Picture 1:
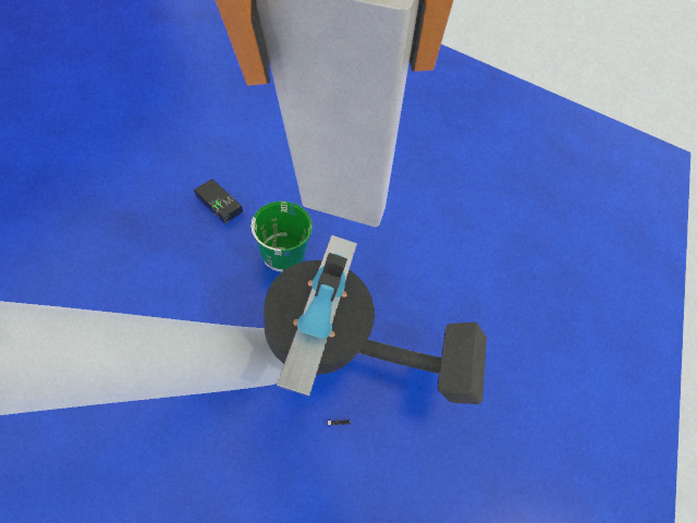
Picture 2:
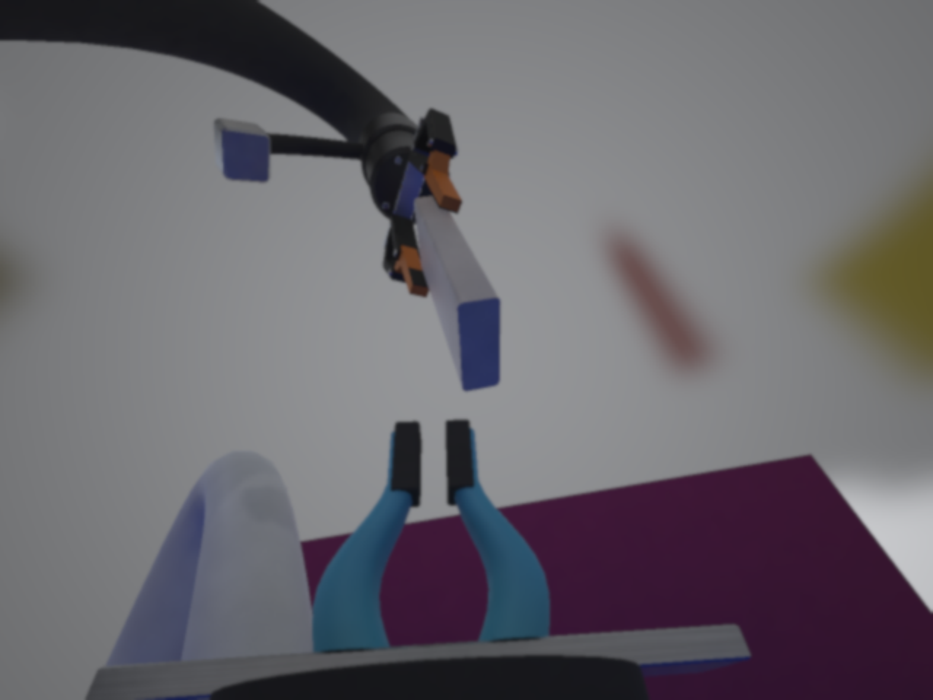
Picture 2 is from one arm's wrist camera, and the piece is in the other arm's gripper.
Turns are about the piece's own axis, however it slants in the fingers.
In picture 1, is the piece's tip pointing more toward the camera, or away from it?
away
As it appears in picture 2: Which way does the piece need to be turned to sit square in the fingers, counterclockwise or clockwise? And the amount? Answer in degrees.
clockwise, 24.2°
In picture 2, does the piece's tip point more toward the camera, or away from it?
toward
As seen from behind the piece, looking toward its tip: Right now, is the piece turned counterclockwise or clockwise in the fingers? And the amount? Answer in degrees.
clockwise, 24.2°
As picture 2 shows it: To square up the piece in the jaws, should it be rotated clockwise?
yes
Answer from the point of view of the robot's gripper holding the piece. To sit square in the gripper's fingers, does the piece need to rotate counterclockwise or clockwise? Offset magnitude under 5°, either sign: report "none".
counterclockwise
